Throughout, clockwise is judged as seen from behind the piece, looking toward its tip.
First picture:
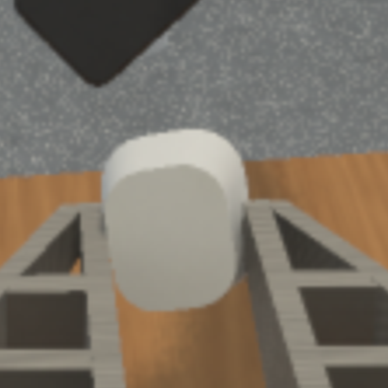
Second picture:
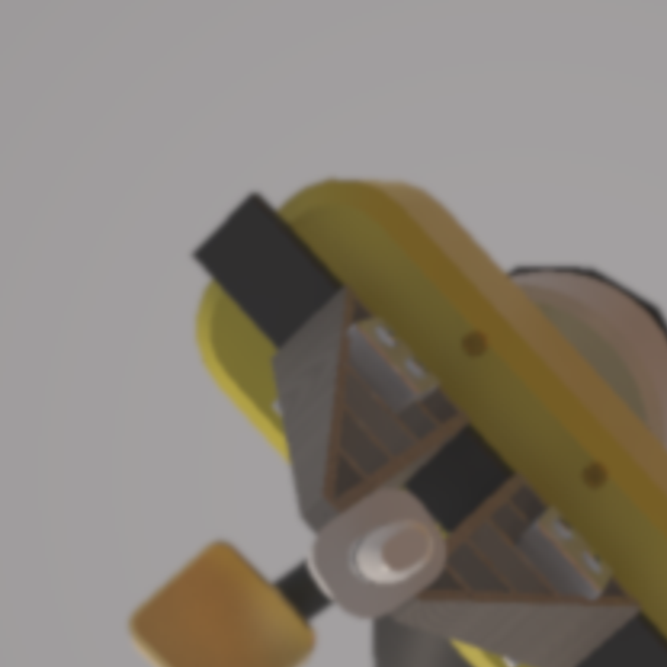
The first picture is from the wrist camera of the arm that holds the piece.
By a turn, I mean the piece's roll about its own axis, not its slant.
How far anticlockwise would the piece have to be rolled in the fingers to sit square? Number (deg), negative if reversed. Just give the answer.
-8

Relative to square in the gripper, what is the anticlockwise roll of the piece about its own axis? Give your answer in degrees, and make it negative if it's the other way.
+8
